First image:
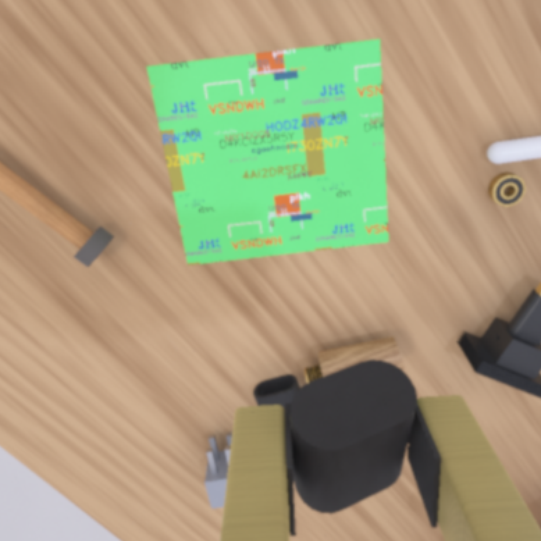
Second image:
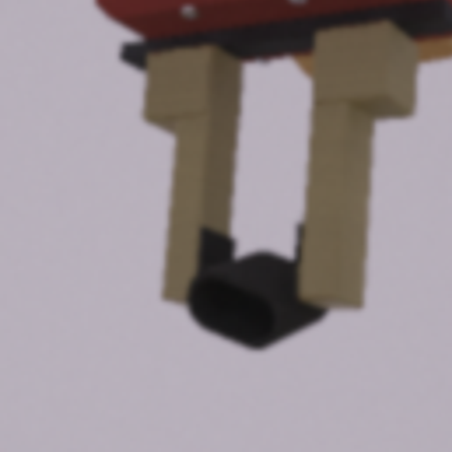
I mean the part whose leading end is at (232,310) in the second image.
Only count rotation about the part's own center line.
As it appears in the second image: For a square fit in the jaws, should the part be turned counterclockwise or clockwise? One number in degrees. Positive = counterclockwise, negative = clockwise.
21.0
